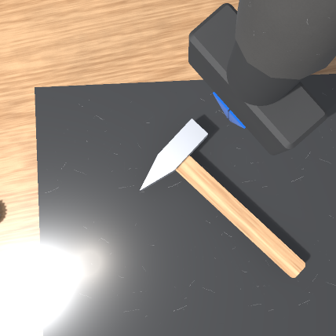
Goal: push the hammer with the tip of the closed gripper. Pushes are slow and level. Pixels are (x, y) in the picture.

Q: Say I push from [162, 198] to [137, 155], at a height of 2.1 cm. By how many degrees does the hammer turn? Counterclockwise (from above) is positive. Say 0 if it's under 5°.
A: -36
